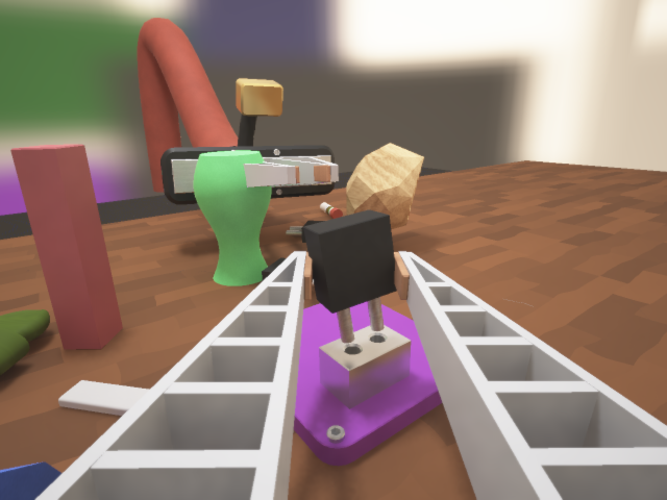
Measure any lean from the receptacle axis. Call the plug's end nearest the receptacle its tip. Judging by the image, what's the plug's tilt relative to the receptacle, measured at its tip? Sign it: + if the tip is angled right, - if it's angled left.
8°
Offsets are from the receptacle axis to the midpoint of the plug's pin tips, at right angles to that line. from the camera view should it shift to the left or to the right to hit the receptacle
to the right
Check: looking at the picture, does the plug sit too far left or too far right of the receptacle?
Too far left
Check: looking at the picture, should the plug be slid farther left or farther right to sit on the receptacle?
Farther right
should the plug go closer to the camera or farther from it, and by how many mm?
farther from the camera, 4 mm
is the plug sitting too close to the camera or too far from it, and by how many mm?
too close to the camera, 4 mm
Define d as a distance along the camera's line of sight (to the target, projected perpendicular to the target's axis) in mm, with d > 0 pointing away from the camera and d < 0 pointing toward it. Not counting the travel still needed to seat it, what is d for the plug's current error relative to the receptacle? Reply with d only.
-4
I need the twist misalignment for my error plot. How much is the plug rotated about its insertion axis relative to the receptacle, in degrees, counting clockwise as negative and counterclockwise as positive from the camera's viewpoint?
-12°
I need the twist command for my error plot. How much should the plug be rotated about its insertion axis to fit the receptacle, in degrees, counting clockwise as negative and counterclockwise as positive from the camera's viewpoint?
12°
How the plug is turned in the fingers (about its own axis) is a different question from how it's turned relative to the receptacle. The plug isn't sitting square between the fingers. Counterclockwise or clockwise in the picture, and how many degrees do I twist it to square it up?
Clockwise, 23°
